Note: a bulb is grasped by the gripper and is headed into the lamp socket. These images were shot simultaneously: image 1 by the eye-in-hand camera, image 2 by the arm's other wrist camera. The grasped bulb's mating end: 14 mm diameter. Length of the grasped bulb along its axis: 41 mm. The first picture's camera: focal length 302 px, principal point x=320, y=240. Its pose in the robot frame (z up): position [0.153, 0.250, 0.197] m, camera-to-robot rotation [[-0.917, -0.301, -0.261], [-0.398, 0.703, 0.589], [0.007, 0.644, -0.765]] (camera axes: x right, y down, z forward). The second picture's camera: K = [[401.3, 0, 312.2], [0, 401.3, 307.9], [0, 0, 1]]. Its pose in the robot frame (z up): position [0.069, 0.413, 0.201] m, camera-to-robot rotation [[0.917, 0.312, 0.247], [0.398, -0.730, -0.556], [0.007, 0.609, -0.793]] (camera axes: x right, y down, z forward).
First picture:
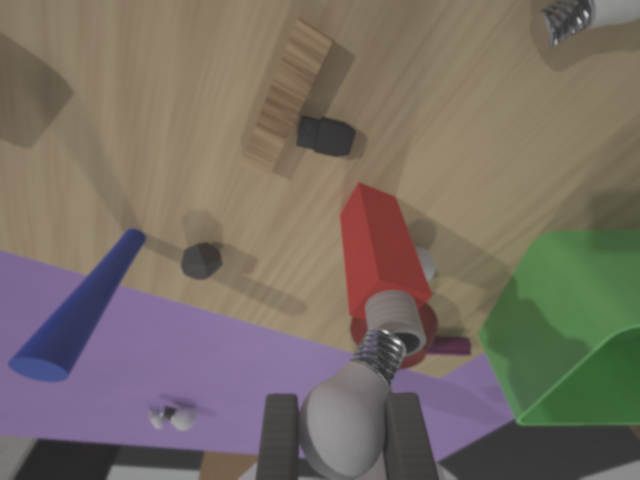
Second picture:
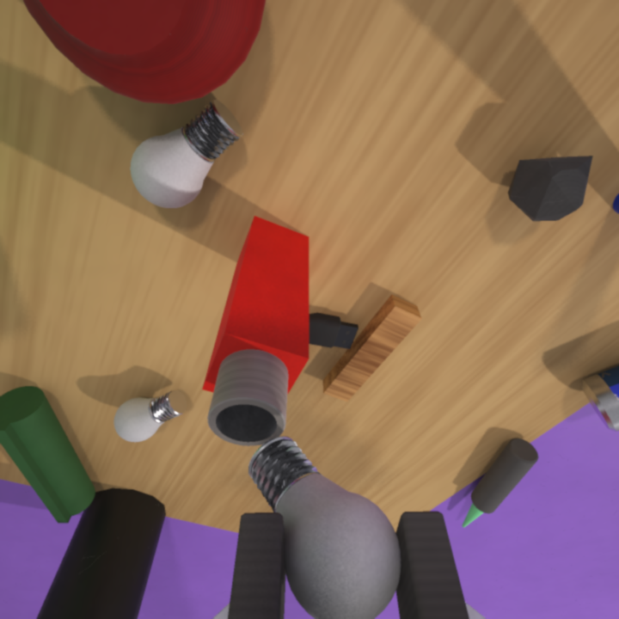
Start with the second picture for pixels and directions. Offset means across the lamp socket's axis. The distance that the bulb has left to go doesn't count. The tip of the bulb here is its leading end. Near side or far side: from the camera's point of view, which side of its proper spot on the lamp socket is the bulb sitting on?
Far side
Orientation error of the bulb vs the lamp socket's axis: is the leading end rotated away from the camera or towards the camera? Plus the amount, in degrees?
Away, 11 degrees
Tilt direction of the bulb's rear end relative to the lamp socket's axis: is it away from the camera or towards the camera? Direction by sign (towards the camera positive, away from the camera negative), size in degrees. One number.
11
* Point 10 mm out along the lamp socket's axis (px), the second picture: x=241, y=460
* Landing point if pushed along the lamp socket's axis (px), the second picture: x=272, y=443
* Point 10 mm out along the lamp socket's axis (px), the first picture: x=404, y=371
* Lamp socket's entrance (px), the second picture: x=246, y=424
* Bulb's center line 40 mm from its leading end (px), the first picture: x=318, y=465
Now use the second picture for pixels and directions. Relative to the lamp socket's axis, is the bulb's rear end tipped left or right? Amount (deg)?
Right, 33 degrees
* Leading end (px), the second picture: x=271, y=456
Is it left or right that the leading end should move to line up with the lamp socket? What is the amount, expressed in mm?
Left, 7.1 mm
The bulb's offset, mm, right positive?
7.1 mm
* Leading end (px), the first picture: x=386, y=341
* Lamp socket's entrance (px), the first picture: x=398, y=344
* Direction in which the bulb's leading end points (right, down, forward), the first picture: [0.56, -0.59, 0.58]
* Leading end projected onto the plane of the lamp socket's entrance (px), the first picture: x=384, y=331
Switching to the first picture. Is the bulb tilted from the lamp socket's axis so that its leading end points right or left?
Right
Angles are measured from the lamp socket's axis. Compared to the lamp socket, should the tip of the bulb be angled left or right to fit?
Left.
